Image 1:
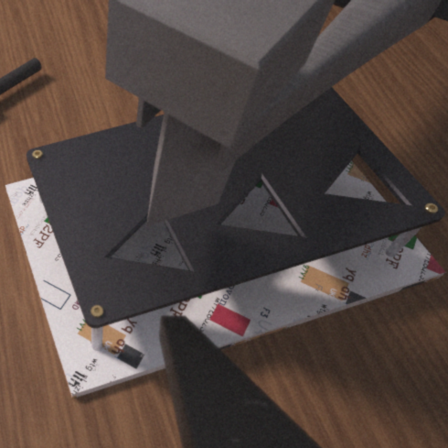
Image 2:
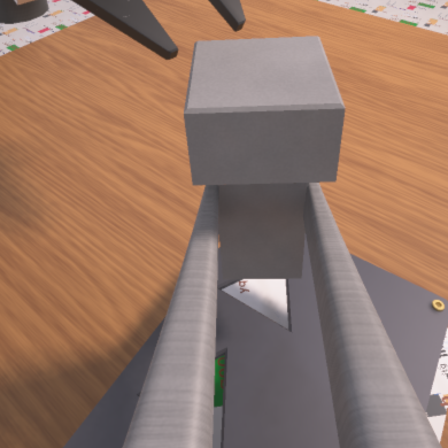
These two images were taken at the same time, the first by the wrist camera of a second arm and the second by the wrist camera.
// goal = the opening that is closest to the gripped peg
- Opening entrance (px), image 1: (152, 242)
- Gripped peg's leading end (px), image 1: (172, 197)
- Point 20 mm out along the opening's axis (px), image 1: (156, 215)
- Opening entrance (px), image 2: (264, 289)
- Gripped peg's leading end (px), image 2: (260, 260)
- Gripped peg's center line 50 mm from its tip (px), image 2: (260, 167)
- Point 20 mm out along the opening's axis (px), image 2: (266, 262)
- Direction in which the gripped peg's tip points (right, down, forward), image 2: [0.06, 0.82, 0.58]
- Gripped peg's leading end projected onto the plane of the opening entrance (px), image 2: (258, 299)
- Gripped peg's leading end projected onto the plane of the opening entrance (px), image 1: (164, 238)
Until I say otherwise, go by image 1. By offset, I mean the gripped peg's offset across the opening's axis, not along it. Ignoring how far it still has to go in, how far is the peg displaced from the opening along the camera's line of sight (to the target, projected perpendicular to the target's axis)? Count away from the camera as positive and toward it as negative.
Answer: +3.3 mm
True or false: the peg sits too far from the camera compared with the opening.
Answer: True
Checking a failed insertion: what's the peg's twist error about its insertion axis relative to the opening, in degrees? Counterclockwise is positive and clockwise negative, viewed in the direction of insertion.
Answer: 32.0°
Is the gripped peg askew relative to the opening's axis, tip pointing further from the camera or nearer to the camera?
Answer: Further
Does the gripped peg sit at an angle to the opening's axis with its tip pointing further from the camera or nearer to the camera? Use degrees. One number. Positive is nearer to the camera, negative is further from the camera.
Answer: -2.7
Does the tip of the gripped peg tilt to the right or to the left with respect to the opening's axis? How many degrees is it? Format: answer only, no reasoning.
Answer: Left, 1.7°
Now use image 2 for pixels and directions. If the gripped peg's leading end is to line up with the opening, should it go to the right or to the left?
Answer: Right
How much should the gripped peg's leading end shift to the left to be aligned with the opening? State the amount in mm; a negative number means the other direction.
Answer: -2.3
